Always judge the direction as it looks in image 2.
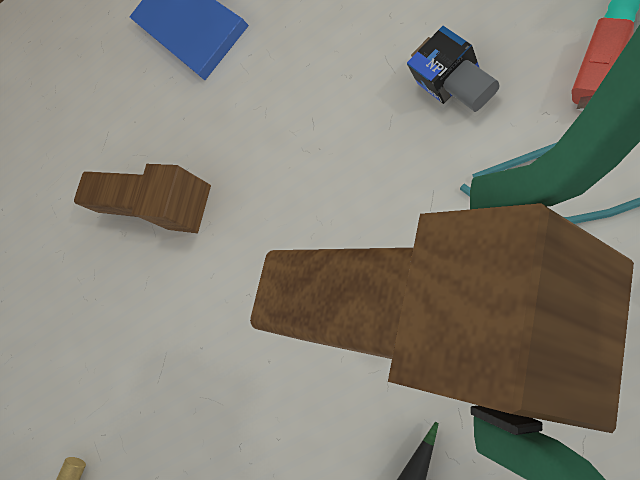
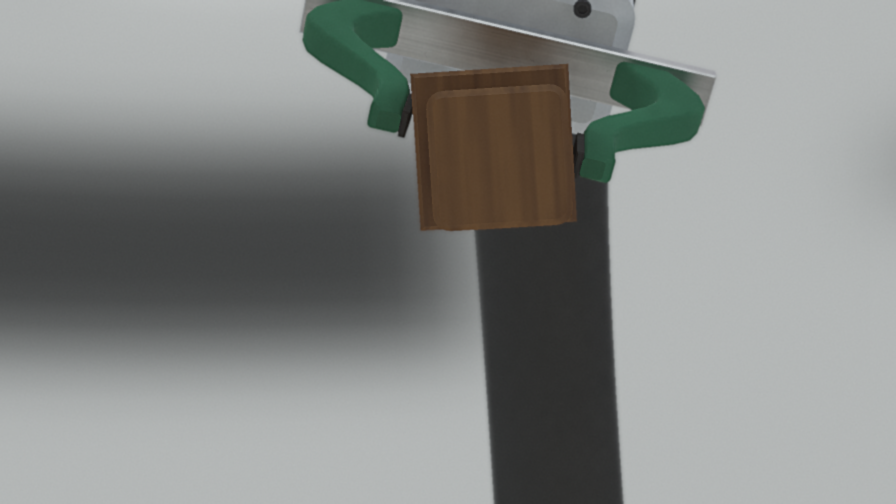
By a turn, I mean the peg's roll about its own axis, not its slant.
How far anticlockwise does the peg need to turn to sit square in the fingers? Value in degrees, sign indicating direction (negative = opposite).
-17
